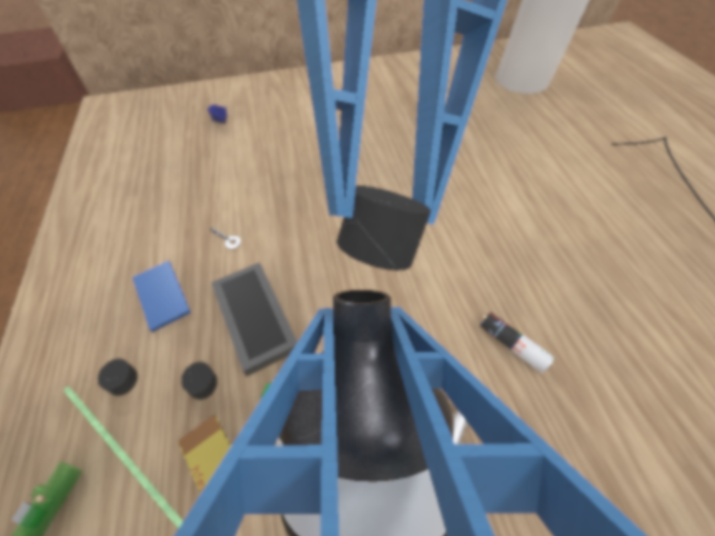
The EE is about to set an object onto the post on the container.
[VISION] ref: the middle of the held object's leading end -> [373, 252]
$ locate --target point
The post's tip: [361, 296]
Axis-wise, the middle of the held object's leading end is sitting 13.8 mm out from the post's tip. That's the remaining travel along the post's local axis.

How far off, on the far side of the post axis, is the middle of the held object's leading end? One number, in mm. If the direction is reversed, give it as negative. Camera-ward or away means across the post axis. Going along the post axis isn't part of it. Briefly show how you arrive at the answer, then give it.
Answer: Leading end at [373, 252], post at [361, 296]
Gap along the axis ≈ 13.8 mm
Pushed straight on, it lands at [374, 301]
Its miss has a component of 5.5 px to the near side
Scale that way ≈ 0.93 px/mm
Offset = 5.5 / 0.93 = 5.9 mm
Answer: -5.9
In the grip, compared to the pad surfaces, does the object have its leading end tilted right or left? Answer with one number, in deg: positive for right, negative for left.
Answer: -3
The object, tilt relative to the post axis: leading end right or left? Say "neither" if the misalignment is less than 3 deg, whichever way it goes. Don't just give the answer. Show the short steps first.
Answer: Leading end at [373, 252]
10 mm back along its center line: [384, 219]
If it were straight, that would be at [373, 216]
The difference has a component of 10.9 px right
At about 3.71 px/mm, that's 10.9 / 3.71 = 2.9 mm
Its back end leans asin(2.9 / 10) = 17° that way, so its leading end points left
Answer: left
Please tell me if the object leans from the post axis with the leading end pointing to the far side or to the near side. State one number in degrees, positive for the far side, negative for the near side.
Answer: 12
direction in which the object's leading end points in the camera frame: [-0.25, 0.92, 0.29]
